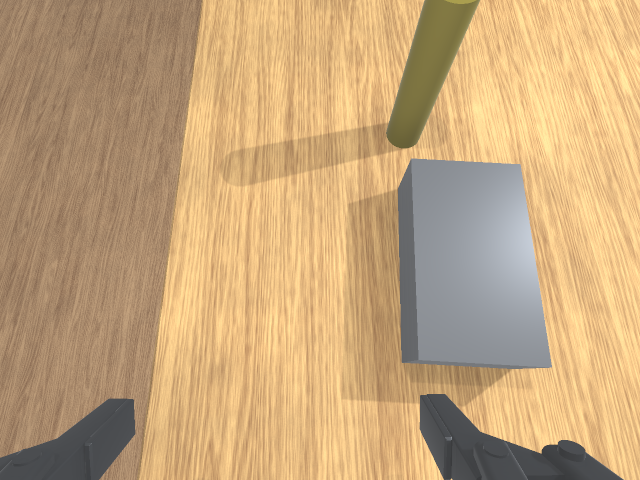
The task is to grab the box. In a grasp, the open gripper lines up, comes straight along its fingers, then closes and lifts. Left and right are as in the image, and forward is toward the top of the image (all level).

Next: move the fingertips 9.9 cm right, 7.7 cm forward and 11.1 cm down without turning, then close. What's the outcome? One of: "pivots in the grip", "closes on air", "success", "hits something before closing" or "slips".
success

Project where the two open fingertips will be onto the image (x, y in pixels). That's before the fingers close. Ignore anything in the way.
[396, 262] and [518, 261]

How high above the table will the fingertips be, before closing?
1.7 cm
